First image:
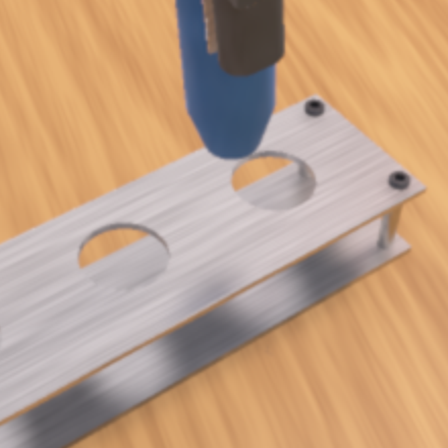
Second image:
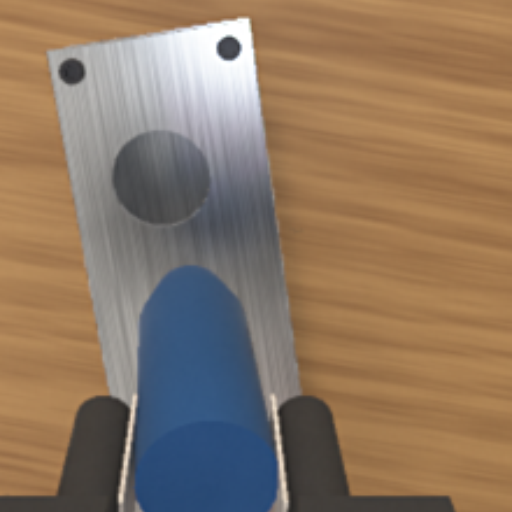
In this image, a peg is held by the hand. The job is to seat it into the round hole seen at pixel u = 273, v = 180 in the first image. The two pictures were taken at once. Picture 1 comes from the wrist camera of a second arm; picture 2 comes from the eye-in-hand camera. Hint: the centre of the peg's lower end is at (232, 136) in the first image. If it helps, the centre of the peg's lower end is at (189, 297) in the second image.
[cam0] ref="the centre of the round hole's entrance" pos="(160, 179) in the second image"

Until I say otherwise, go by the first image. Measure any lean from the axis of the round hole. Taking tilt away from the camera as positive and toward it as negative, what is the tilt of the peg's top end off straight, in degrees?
-9°
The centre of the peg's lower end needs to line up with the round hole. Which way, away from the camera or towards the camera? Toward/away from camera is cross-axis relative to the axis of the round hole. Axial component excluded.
Away
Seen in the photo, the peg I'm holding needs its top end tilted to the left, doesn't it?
No
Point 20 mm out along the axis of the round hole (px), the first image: (279, 121)
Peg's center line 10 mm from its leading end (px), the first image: (230, 107)
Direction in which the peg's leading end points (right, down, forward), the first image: [0.02, 0.44, 0.90]
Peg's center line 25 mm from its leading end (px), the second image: (196, 361)
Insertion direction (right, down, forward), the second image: [0.04, -0.20, 0.98]
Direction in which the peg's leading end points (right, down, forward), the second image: [-0.07, -0.34, 0.94]
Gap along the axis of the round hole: 28.9 mm
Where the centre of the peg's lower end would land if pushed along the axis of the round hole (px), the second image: (197, 257)
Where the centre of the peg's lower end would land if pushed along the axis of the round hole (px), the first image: (227, 222)
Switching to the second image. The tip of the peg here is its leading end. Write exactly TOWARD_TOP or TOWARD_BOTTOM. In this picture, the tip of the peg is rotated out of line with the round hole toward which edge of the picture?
TOWARD_TOP
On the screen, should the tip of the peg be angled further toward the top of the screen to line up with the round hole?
No
